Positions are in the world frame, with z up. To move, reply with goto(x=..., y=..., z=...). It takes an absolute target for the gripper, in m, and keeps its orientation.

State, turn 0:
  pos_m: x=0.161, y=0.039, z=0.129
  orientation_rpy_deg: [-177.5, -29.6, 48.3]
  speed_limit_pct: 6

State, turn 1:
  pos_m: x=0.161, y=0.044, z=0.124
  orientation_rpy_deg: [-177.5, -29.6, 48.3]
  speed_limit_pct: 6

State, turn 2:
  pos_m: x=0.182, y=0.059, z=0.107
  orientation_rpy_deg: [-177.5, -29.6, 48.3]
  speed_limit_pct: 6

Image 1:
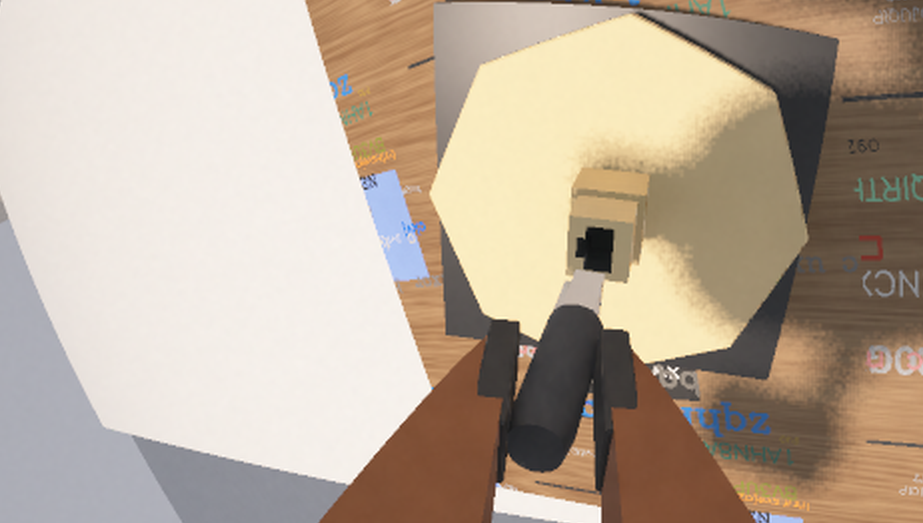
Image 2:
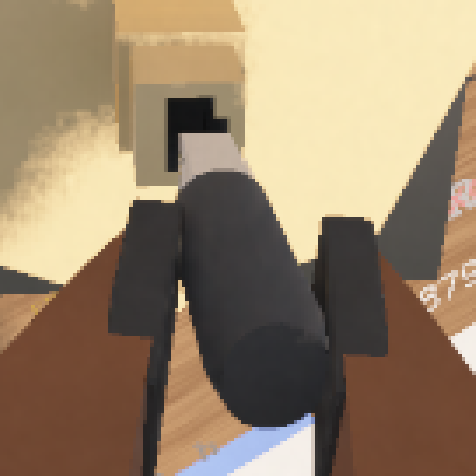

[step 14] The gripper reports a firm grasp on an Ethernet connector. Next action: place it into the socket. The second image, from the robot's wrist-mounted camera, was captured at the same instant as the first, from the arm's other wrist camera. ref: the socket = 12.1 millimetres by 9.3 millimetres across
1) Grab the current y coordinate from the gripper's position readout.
0.059 m
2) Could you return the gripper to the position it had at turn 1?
goto(x=0.161, y=0.044, z=0.124)
